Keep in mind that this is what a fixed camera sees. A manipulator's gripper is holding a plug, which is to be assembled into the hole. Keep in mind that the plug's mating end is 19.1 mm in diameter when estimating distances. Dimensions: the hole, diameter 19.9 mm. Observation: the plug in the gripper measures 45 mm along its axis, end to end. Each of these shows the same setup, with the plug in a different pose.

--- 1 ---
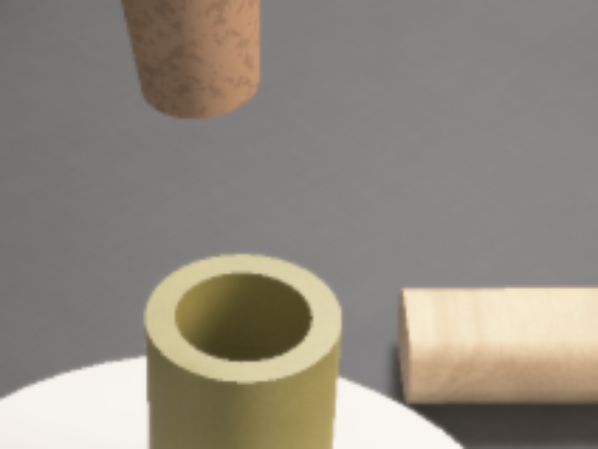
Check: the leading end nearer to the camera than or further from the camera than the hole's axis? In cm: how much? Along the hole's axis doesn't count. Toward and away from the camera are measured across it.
1.2 cm further
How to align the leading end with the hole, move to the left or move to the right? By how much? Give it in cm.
0.6 cm right
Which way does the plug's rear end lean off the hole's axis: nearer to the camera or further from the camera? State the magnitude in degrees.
3° nearer
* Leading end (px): [200, 81]
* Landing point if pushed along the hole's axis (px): [200, 262]

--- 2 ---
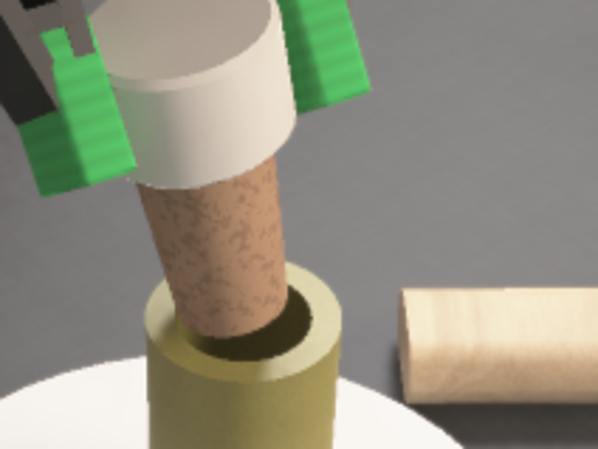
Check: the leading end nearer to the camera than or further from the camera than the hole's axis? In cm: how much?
0.1 cm further
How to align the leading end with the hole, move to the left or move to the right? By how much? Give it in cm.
0.2 cm right
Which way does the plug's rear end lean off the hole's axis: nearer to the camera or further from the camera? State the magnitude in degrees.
1° further
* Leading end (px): [231, 300]
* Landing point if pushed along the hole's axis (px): [231, 311]
